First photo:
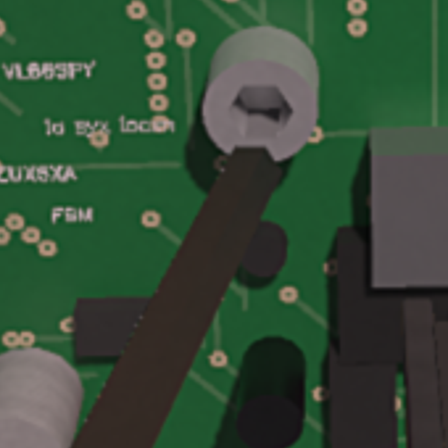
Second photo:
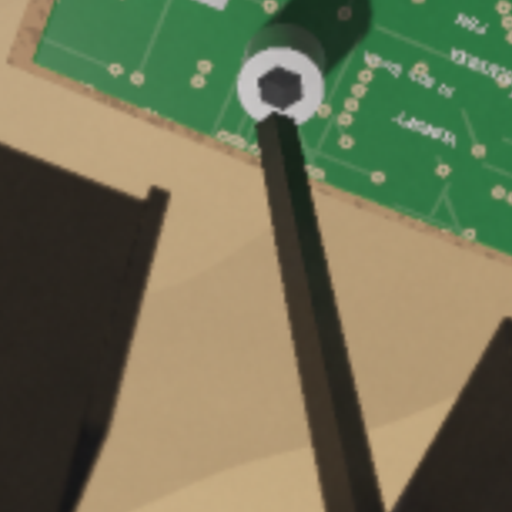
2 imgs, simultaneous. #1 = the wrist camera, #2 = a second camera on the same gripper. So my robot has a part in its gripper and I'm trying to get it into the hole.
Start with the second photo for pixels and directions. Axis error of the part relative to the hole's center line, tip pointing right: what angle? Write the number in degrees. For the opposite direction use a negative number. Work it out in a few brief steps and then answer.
Tip at (276, 129)
30 mm back along its center line: (329, 394)
If it were straight, that would be at (243, 366)
The difference has a component of 89.9 px right
At about 17.56 px/mm, that's 89.9 / 17.56 = 5.1 mm
Its rear end leans asin(5.1 / 30) = 10° that way, so its tip points left
Answer: -10
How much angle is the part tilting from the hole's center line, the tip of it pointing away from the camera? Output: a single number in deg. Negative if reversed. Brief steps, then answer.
If it were straight, the part would be seen about 27° from end-on
It's seen about 31° from end-on
Its rear end leans 31 - 27 = 4° farther from the camera, so its tip points closer to the camera
Answer: -4
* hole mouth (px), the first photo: (260, 112)
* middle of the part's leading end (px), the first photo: (252, 169)
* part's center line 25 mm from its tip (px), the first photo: (126, 419)
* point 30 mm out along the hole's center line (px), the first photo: (232, 389)
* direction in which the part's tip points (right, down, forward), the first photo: [0.14, -0.36, 0.92]
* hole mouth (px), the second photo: (280, 88)
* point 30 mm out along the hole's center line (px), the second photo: (251, 293)
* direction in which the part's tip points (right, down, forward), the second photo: [-0.20, -0.43, 0.88]
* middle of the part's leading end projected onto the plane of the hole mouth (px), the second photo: (282, 87)
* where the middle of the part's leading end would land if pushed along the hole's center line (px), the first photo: (258, 113)
